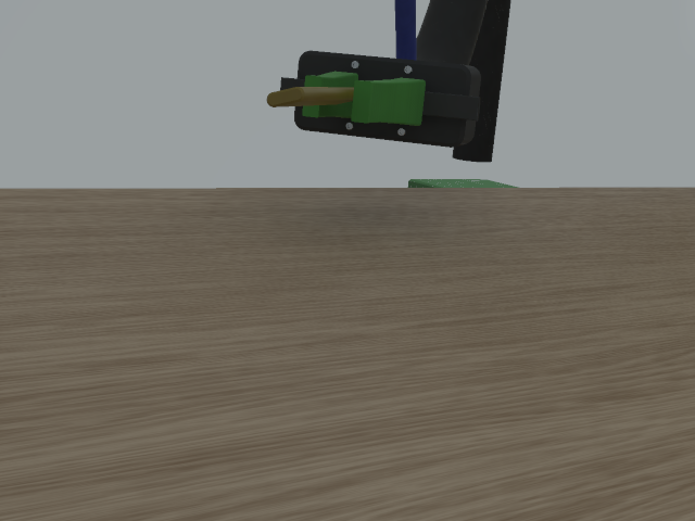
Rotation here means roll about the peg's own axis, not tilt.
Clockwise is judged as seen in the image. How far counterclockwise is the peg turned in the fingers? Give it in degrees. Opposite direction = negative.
17.3
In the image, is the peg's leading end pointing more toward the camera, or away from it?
toward
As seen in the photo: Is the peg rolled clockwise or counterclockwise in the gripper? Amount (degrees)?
counterclockwise, 17.3 deg
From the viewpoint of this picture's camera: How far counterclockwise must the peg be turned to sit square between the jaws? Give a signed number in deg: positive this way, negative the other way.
-17.3
